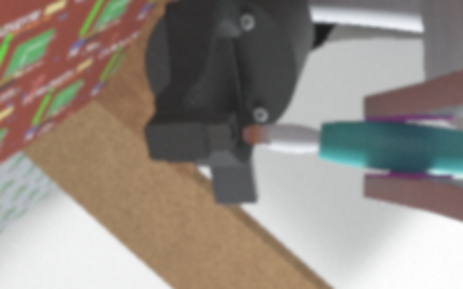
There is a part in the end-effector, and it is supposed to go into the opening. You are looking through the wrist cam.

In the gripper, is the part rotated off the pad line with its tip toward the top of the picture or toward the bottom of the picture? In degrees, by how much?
up, 5°
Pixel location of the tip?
(244, 133)
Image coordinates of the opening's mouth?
(233, 131)
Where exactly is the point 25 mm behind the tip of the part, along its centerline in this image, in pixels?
(337, 141)
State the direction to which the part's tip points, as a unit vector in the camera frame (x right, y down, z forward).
[-0.97, -0.09, 0.22]
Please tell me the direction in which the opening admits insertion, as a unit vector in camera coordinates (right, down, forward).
[-0.96, 0.04, 0.28]
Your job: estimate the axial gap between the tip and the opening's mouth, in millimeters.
3.4 mm
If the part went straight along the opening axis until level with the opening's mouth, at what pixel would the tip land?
(231, 134)
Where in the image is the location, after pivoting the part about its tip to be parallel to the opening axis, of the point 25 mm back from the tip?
(337, 129)
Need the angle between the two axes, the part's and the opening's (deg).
8°
